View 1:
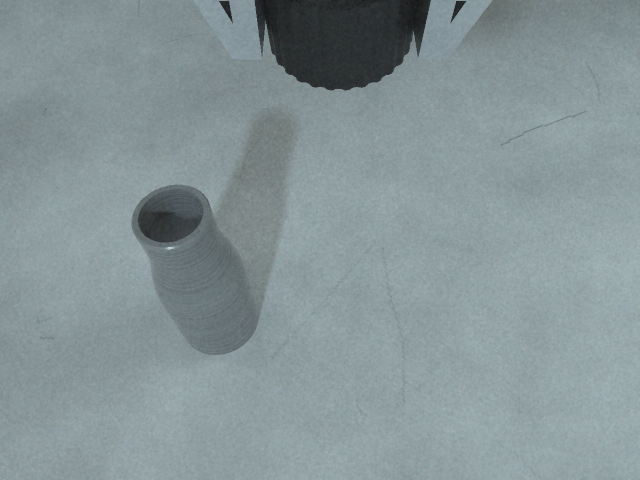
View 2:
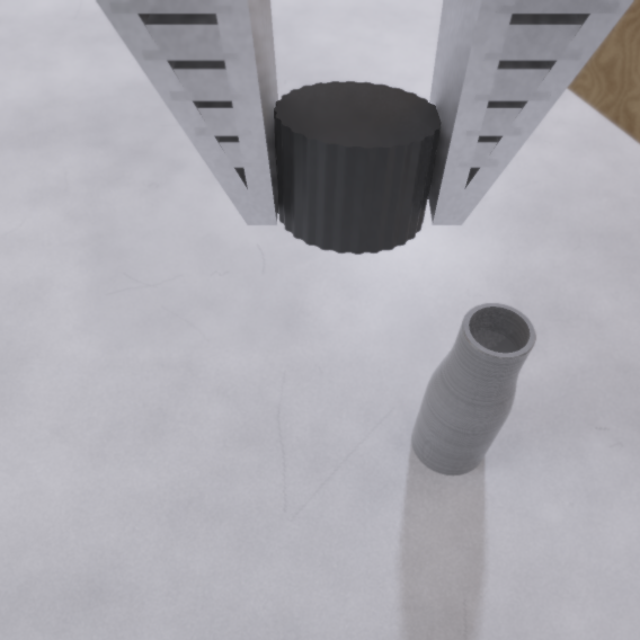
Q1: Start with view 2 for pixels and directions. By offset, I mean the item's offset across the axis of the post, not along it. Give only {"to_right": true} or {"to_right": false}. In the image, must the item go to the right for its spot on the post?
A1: {"to_right": true}
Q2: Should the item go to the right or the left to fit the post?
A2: It should go to the right.
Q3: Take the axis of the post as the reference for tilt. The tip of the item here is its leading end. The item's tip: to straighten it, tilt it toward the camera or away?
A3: Away, by 8°.
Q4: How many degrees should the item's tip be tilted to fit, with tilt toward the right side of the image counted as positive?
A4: -2°
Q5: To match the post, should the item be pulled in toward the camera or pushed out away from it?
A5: Pushed out
